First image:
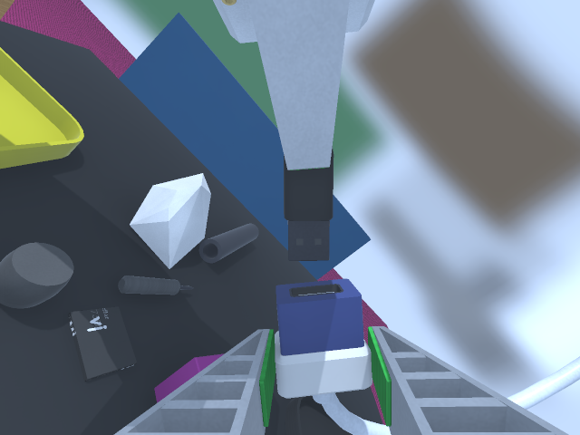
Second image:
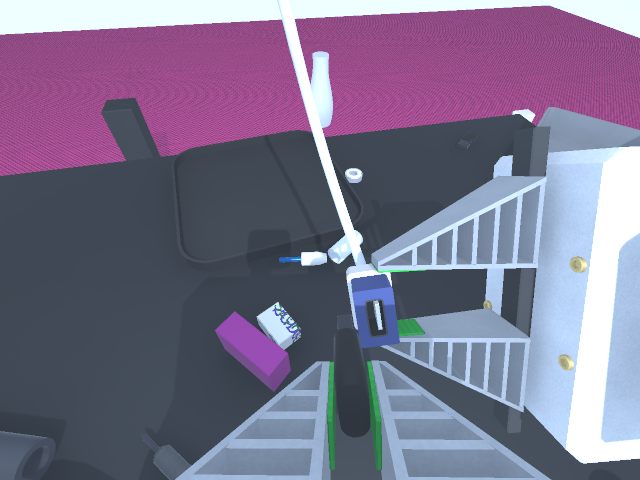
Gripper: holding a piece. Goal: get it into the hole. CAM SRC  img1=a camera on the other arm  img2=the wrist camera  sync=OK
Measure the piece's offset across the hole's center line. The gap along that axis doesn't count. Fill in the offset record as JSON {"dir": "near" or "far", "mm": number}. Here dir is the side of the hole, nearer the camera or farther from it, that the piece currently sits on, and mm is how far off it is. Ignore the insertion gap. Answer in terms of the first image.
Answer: {"dir": "far", "mm": 10.4}
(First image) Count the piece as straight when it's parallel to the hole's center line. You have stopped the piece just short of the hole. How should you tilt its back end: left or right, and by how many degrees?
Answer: Left, 4°
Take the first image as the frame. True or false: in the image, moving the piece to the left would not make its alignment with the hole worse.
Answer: False
